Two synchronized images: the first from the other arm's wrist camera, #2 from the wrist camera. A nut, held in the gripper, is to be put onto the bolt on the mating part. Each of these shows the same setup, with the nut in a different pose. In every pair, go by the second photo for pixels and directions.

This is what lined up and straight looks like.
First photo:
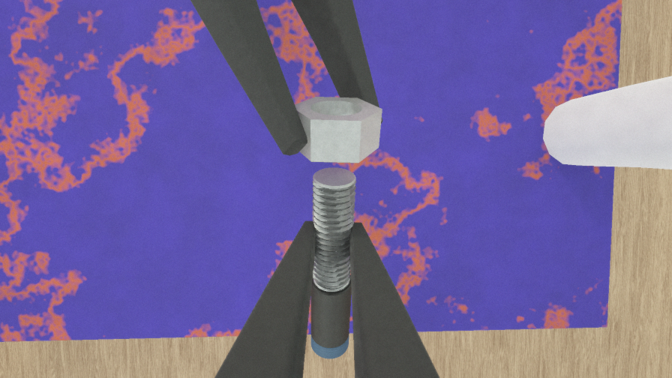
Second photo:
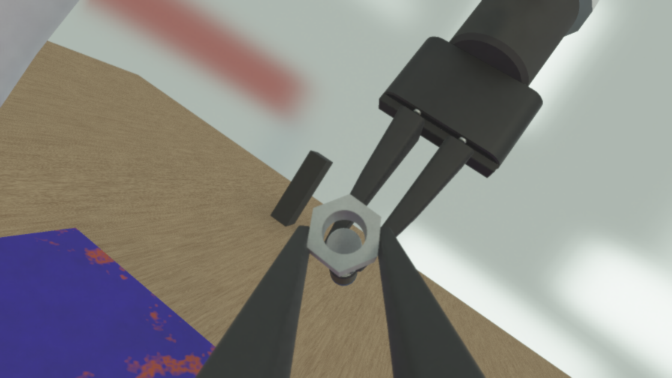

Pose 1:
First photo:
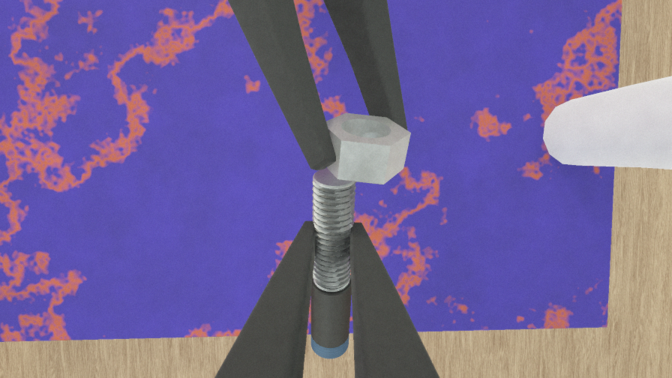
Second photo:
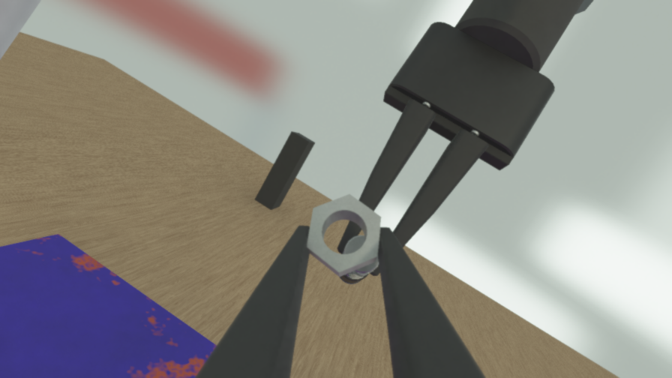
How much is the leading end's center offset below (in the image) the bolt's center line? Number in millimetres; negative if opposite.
-6

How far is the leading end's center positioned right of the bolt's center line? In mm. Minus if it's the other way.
-10

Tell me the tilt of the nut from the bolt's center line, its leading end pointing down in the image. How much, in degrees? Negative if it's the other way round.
3

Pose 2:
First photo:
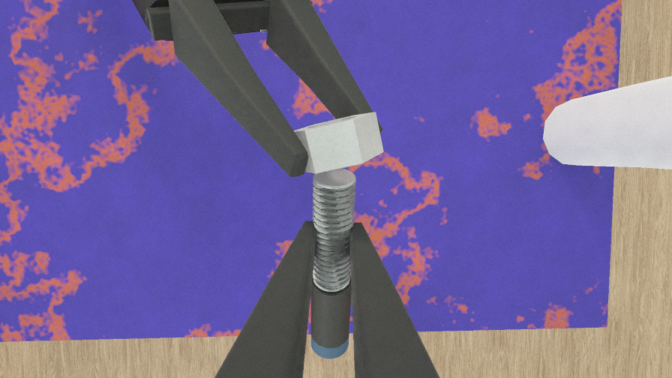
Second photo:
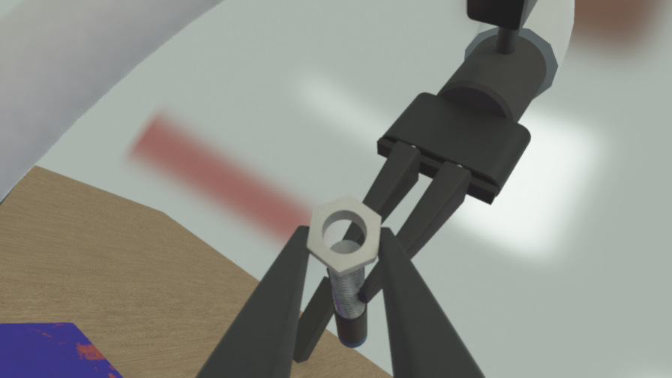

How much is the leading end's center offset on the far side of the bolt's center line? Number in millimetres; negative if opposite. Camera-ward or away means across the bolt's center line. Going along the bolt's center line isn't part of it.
4

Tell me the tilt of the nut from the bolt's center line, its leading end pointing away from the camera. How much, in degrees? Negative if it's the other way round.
21

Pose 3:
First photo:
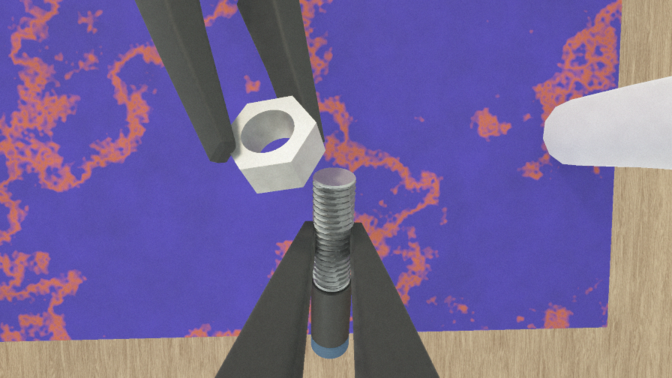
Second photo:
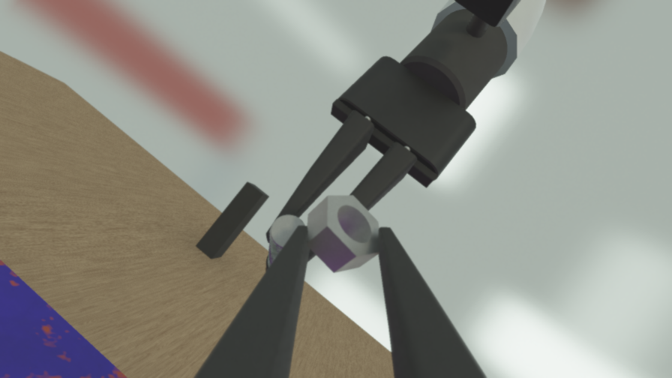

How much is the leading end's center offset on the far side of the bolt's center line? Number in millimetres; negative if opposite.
-1

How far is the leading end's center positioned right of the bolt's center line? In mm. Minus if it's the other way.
23

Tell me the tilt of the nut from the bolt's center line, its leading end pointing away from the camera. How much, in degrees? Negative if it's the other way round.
-24

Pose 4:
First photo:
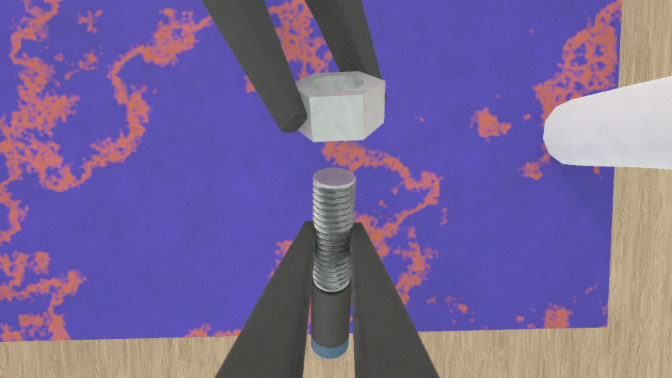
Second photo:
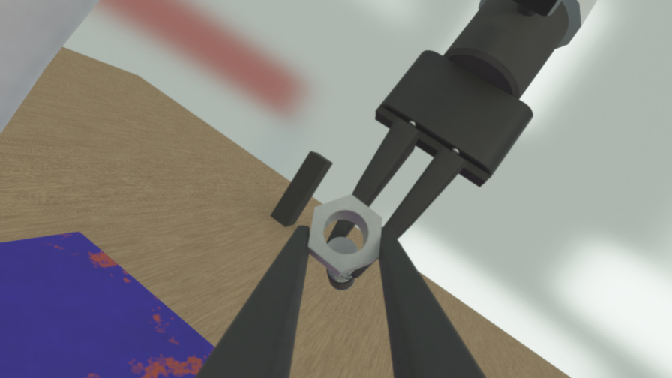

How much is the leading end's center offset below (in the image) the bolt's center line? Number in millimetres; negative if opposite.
-3

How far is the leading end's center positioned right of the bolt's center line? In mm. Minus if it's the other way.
1

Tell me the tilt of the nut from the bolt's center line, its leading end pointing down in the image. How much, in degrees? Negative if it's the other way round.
0

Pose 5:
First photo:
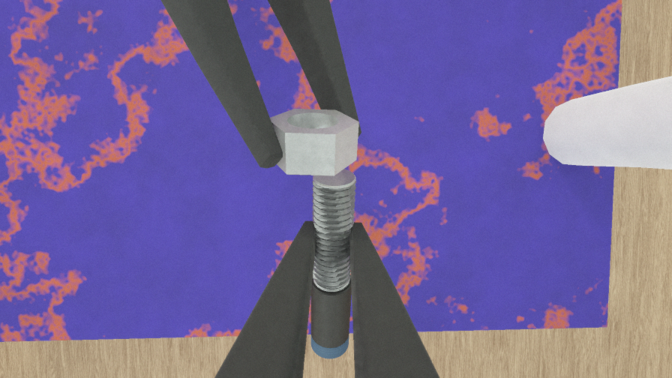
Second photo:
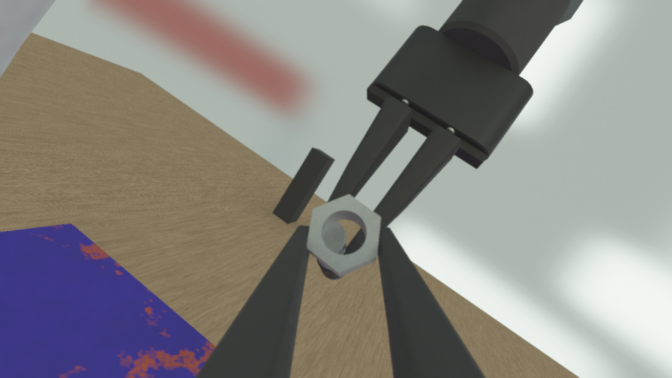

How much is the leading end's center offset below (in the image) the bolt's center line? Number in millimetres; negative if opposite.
4

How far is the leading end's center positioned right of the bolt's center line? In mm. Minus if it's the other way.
9

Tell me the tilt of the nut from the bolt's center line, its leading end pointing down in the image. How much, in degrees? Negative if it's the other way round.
0
